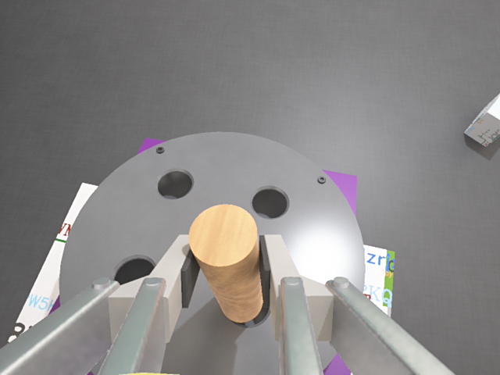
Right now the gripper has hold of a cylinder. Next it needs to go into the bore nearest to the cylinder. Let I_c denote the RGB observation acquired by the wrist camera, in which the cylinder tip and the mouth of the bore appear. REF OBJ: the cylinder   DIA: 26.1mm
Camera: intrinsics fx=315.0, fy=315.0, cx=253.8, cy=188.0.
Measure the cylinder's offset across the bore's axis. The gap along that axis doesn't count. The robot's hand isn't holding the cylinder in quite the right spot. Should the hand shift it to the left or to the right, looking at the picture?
It should shift it to the right.
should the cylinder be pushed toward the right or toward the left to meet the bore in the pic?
toward the right
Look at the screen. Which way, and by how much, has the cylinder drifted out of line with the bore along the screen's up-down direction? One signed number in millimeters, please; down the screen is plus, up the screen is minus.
-1.0 mm
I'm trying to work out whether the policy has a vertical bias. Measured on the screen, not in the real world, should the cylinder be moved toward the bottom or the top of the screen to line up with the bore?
Bottom
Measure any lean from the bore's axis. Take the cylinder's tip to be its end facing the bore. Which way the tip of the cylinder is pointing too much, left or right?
It points too much to the right.
